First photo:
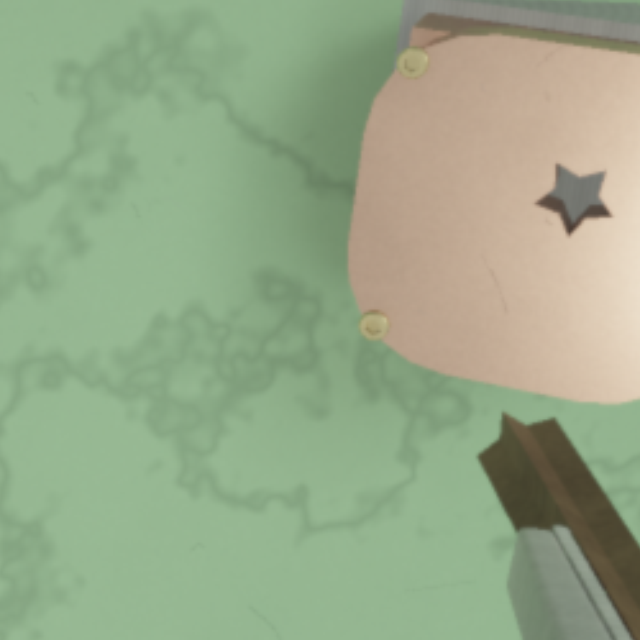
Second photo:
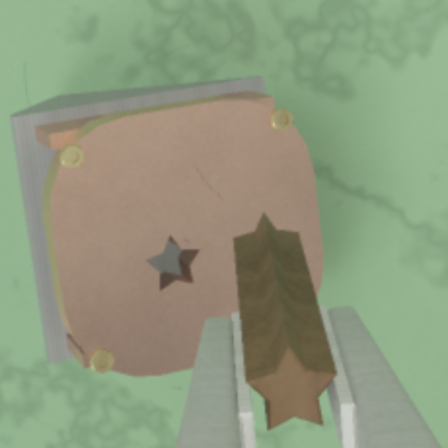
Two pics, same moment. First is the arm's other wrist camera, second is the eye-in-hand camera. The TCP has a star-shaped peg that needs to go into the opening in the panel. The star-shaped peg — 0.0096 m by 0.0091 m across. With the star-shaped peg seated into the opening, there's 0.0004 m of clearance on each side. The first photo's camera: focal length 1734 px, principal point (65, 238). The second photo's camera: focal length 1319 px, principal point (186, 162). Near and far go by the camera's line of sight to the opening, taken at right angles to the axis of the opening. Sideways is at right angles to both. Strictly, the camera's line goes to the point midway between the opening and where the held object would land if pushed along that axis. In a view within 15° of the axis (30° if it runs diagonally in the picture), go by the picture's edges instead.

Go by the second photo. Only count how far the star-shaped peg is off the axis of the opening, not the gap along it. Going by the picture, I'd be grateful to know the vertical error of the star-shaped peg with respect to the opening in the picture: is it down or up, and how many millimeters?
Up, 10.8 mm
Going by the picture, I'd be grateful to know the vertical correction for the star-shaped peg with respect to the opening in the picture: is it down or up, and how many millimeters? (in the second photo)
Down, 10.8 mm
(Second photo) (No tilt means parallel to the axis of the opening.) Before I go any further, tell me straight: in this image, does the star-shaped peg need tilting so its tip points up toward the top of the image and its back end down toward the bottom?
No
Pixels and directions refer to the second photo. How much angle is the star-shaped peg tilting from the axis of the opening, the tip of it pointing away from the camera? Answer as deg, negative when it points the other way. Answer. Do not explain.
13
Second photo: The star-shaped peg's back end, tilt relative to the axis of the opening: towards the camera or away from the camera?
Towards
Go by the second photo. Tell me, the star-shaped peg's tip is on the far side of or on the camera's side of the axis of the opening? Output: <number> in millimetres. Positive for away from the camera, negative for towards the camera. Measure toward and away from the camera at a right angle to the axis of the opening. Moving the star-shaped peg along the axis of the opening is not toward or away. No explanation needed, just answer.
-10.2
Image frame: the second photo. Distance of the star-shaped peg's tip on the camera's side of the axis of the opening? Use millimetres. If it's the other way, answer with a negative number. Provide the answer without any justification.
10.2
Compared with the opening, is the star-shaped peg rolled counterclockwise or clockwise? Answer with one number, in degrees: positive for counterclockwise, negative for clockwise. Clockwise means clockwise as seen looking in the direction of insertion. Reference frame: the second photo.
-2
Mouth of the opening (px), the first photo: (575, 198)
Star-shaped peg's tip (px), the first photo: (520, 446)
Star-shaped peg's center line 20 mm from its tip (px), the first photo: (565, 523)
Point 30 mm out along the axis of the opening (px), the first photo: (557, 256)
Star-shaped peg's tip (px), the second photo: (266, 244)
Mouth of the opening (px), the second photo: (174, 264)
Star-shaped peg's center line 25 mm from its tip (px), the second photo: (275, 296)
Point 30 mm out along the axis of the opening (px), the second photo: (225, 299)
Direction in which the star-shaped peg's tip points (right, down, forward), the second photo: [0.01, -0.21, 0.98]
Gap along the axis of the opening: 56.4 mm
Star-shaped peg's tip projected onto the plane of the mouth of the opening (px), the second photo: (160, 188)
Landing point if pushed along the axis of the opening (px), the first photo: (562, 300)
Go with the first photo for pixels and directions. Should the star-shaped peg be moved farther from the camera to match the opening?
No
